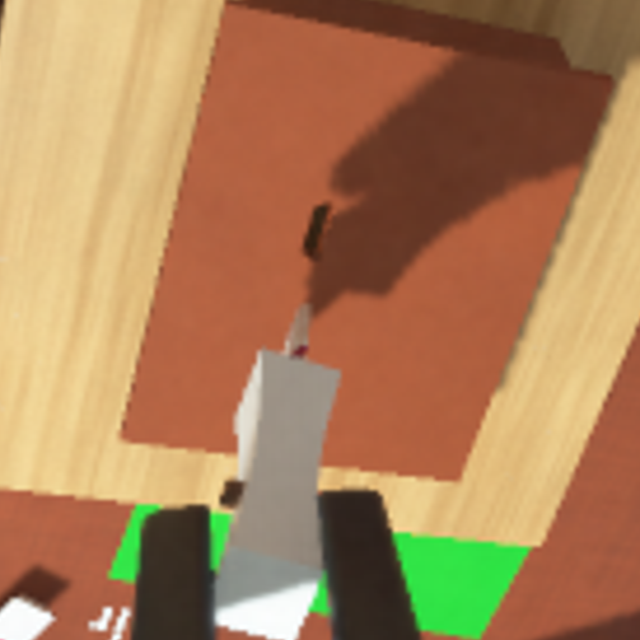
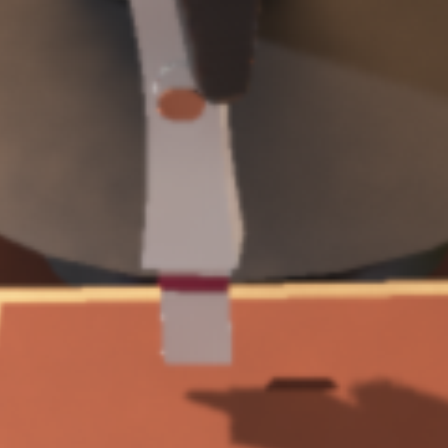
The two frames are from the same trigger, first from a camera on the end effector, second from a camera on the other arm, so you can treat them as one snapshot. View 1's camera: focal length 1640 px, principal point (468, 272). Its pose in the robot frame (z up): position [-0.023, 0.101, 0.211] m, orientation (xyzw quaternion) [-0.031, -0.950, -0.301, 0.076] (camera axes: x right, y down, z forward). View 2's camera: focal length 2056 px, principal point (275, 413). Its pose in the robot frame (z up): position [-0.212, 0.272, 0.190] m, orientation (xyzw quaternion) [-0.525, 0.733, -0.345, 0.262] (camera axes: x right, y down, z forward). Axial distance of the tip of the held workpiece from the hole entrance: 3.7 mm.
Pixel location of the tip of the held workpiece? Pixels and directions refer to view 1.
(297, 326)
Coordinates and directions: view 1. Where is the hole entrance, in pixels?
(317, 231)
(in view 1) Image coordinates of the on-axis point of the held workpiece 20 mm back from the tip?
(284, 424)
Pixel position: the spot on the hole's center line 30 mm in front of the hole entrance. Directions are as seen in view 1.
(341, 382)
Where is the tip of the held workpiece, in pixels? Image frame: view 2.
(198, 361)
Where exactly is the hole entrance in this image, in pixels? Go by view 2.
(301, 383)
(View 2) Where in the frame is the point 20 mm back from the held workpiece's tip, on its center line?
(191, 202)
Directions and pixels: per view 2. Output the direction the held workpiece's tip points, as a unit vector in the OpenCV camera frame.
[0.02, 0.87, 0.49]
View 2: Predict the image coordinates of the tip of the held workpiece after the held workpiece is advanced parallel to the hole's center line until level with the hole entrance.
(199, 386)
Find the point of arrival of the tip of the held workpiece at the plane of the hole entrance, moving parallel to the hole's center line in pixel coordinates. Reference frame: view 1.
(295, 308)
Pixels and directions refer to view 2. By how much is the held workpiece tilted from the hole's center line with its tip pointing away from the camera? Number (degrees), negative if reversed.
-9.1
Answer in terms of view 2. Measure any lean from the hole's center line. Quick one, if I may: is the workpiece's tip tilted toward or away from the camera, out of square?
Toward
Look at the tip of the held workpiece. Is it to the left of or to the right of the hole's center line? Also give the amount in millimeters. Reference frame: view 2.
12.0 mm left
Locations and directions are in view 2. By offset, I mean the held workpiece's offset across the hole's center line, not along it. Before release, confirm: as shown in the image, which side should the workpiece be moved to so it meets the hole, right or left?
Right
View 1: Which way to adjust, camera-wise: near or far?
Near.
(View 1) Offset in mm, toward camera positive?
-11.3 mm
